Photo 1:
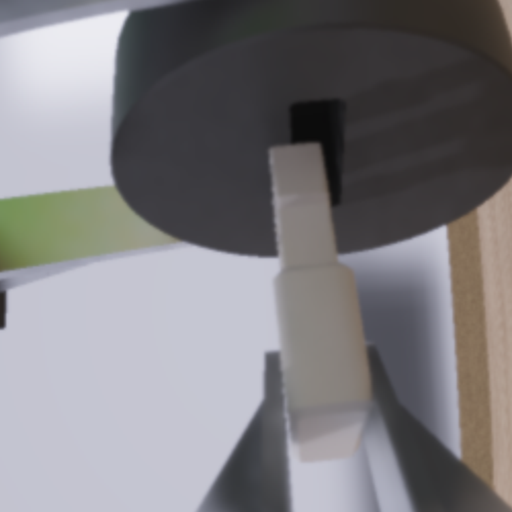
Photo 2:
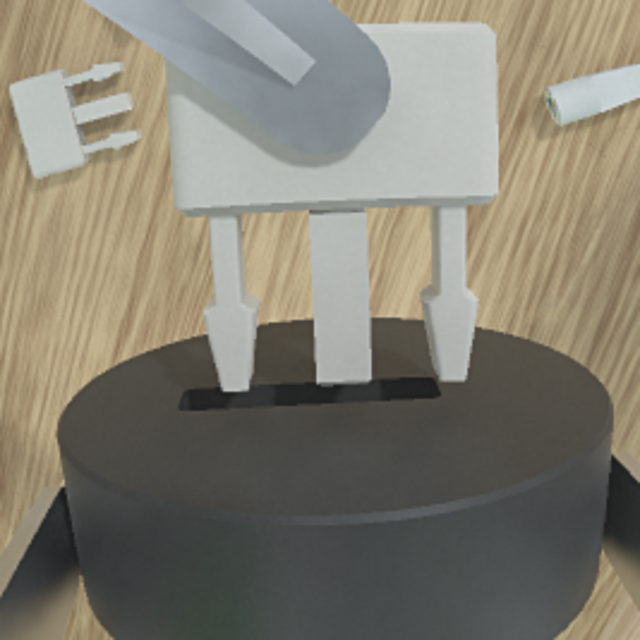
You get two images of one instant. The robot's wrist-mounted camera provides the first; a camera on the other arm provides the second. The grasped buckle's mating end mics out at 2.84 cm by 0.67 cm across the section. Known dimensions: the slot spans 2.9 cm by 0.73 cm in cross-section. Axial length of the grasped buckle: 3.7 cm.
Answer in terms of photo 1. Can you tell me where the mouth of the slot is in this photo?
[317, 160]
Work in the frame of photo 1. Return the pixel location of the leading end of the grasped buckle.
[296, 193]
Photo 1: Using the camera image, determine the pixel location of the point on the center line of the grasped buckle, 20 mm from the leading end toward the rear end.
[312, 321]
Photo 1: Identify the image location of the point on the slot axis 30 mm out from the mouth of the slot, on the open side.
[341, 360]
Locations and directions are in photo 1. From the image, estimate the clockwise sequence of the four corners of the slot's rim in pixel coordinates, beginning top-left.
[288, 102], [346, 97], [340, 205], [295, 210]
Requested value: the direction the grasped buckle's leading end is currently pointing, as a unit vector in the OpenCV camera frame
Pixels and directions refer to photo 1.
[-0.12, -0.93, 0.36]
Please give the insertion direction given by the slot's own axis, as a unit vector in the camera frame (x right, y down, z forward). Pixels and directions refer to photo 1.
[-0.10, -0.93, 0.36]
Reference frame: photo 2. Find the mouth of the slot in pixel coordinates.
[309, 393]
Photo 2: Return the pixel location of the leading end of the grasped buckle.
[343, 376]
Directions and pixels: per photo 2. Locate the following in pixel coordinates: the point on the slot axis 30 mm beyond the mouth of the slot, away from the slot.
[296, 121]
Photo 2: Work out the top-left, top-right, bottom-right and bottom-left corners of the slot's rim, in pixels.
[184, 389], [433, 376], [443, 397], [176, 411]
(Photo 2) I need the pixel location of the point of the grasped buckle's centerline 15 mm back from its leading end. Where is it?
[337, 237]
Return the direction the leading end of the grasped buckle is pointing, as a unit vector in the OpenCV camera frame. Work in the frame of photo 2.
[0.04, 0.94, 0.35]
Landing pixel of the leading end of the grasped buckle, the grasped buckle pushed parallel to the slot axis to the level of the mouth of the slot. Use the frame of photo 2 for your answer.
[344, 402]
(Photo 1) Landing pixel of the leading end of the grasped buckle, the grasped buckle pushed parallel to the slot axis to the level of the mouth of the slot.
[294, 175]
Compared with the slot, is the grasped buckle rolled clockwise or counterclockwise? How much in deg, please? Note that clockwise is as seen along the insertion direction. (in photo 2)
1 degree clockwise
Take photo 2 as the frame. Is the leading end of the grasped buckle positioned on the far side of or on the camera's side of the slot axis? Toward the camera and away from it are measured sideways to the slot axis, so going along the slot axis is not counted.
camera's side
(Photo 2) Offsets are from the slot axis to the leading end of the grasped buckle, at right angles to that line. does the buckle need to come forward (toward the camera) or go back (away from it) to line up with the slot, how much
back, 3.4 mm
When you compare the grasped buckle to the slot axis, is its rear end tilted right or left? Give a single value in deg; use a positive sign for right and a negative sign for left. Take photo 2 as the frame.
0
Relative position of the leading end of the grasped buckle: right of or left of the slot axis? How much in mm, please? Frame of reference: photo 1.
3.7 mm left
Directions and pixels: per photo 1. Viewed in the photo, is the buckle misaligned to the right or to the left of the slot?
Left
